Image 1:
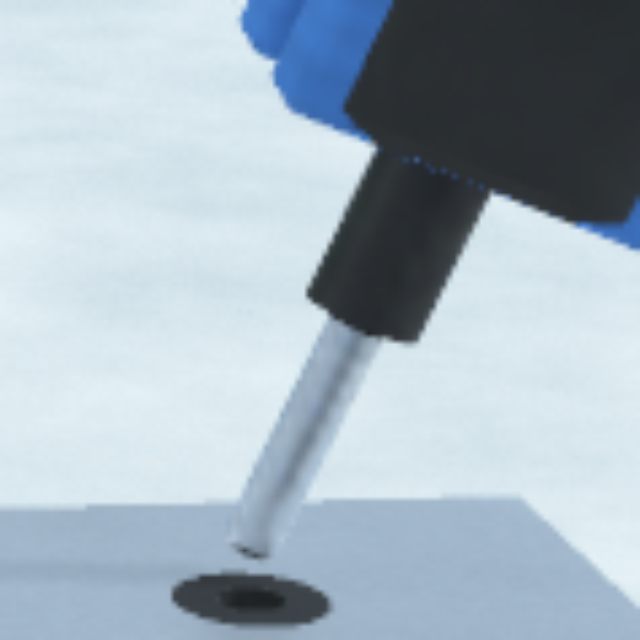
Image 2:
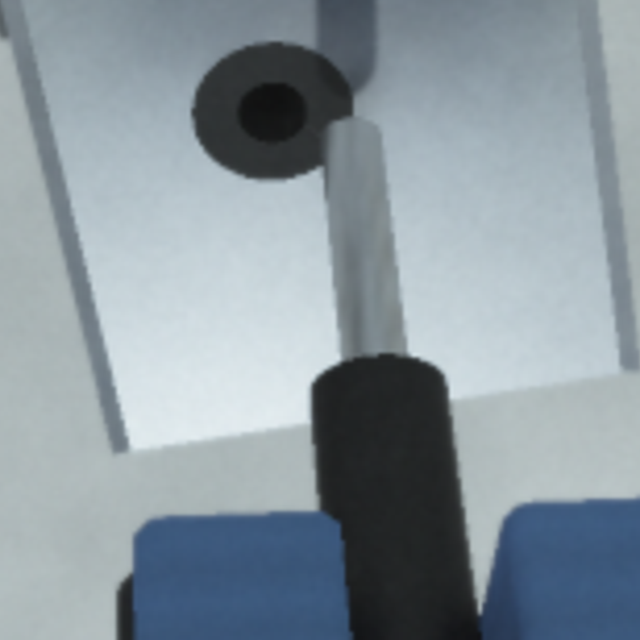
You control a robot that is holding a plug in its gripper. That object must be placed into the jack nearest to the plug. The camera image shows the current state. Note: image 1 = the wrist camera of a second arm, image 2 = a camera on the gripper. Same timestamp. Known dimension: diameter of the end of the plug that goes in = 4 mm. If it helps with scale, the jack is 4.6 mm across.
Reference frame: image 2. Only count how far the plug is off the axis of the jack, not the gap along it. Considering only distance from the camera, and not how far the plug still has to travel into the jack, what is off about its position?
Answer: It is too far from the camera
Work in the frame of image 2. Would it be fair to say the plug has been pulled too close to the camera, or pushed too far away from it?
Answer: pushed
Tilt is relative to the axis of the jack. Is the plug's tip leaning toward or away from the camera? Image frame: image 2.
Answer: It's leaning toward the camera.
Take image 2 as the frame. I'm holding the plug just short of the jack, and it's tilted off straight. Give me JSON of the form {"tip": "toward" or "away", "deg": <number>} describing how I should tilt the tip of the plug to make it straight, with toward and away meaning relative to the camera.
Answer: {"tip": "away", "deg": 21}
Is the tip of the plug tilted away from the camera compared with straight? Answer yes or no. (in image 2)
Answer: no
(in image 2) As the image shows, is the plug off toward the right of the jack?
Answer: Yes
